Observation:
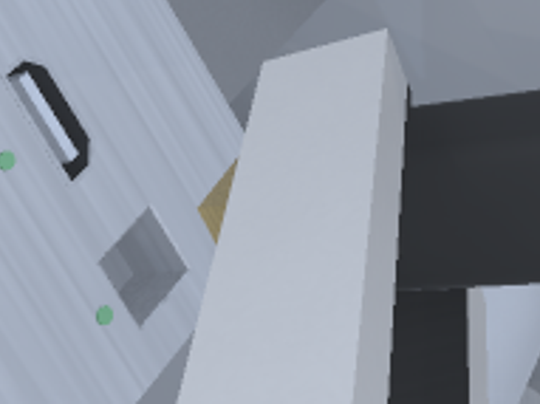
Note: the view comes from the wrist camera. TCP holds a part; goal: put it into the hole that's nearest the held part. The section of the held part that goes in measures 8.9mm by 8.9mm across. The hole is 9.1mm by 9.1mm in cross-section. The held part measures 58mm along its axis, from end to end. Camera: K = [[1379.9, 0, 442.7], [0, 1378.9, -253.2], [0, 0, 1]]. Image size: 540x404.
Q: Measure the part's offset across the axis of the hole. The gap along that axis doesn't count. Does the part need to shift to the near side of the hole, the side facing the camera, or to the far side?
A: far

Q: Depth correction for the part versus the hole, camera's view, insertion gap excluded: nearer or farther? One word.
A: farther

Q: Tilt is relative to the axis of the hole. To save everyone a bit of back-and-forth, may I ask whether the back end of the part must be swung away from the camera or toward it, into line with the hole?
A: Toward

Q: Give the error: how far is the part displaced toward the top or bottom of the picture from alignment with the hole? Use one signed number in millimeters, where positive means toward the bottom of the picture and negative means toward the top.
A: -4.4 mm

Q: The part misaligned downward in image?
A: No
